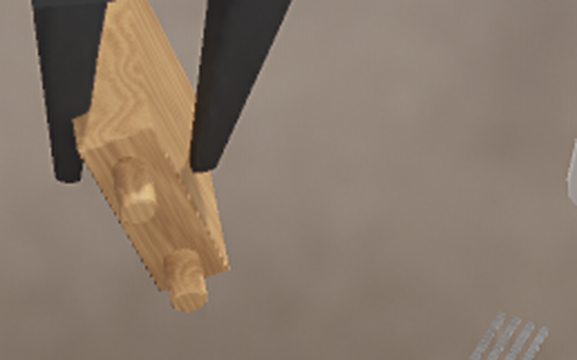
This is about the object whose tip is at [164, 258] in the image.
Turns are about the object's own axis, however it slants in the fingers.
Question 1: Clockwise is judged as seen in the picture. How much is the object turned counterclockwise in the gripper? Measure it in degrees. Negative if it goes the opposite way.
+23
